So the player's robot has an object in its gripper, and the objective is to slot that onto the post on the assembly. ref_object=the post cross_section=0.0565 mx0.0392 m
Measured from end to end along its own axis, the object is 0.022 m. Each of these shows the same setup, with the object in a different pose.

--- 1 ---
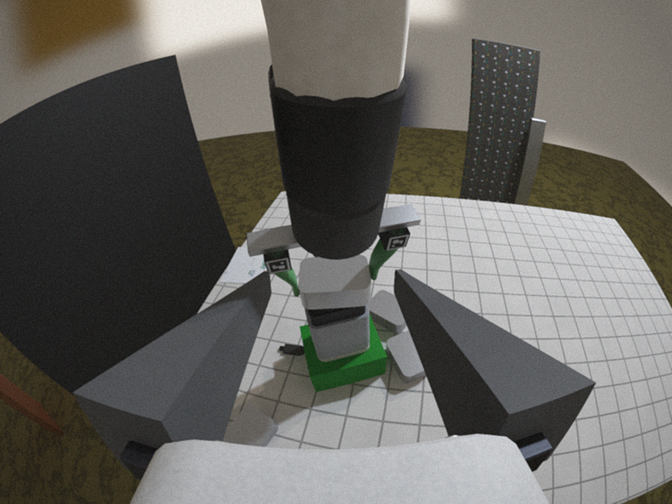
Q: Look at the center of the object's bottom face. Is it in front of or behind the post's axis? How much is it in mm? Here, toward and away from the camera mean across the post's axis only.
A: 6.8 mm in front
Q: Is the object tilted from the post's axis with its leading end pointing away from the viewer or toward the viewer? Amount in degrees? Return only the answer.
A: 0.3° toward
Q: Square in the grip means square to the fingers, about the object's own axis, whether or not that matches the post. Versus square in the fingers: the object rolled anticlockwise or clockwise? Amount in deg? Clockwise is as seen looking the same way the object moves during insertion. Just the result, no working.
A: 11.3° clockwise
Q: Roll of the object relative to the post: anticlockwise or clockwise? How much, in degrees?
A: 11.3° clockwise
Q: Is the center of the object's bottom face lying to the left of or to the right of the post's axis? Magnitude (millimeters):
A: 2.6 mm right

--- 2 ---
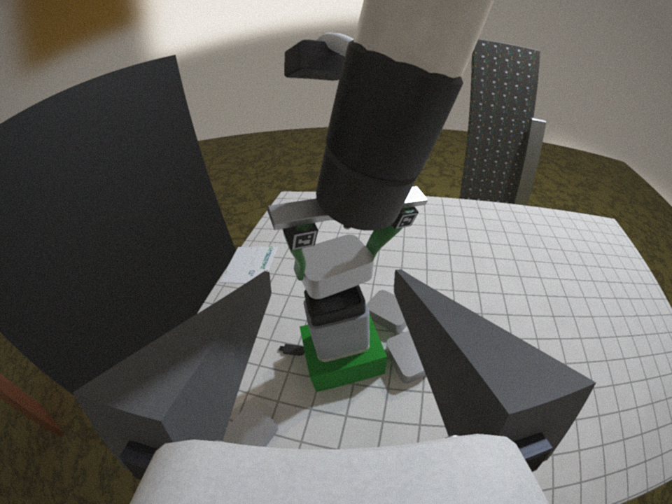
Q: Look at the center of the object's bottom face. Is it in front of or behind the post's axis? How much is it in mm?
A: 1.6 mm behind
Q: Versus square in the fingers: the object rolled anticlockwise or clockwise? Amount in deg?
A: 0.0°
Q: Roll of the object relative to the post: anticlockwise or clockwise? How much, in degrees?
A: 12.1° anticlockwise
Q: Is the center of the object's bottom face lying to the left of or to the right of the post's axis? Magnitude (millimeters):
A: 3.9 mm right

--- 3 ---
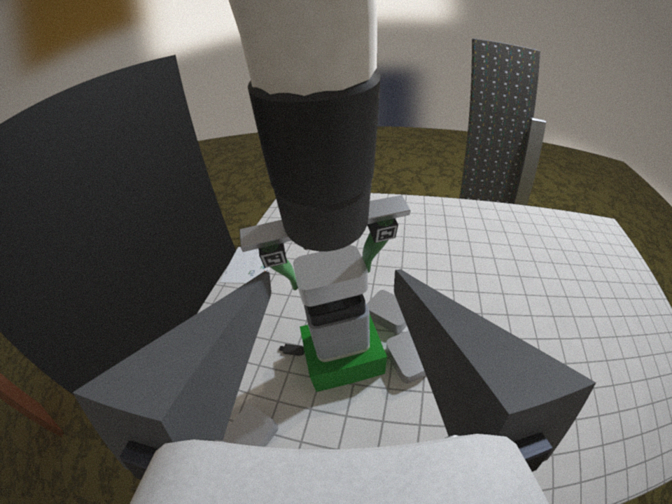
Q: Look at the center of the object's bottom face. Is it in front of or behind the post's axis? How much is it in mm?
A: 0.0 mm
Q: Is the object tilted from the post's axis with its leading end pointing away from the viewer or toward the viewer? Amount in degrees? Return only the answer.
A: 0.0°
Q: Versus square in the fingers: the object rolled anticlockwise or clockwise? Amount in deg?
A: 0.0°
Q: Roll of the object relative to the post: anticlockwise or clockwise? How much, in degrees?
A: 0.0°
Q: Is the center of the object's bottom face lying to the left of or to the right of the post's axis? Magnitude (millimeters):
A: 0.0 mm

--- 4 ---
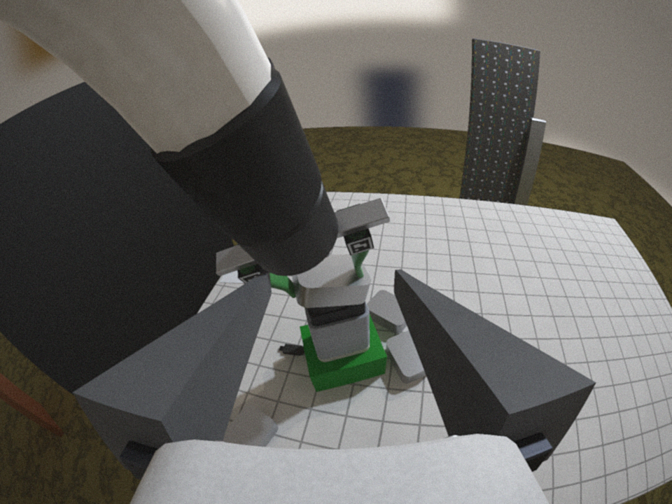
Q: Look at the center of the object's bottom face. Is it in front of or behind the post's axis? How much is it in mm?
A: 11.4 mm in front
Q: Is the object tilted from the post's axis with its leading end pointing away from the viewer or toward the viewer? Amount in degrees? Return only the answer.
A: 5.2° toward
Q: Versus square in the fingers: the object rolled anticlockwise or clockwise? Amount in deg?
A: 9.2° anticlockwise
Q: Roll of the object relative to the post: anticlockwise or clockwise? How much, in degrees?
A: 1.0° anticlockwise
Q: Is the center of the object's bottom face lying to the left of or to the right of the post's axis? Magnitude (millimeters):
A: 3.8 mm left

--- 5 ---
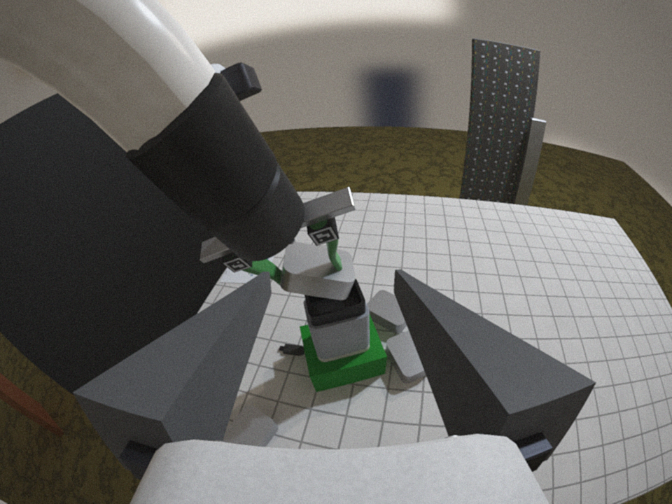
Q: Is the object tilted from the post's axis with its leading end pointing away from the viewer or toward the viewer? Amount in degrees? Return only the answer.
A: 1.0° toward
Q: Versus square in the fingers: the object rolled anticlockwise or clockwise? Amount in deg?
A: 2.0° anticlockwise
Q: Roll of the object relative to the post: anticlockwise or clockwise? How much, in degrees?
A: 10.4° clockwise
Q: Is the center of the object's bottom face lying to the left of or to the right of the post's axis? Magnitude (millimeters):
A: 15.1 mm left
